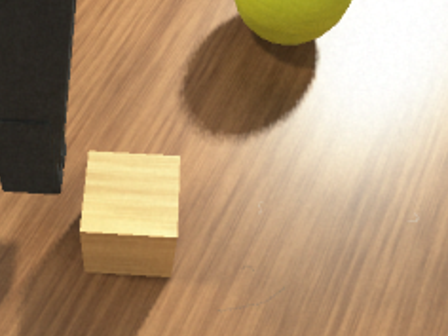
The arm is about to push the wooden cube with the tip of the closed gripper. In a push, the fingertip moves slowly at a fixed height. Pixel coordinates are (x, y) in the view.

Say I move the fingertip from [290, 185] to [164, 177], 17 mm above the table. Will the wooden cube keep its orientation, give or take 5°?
No.
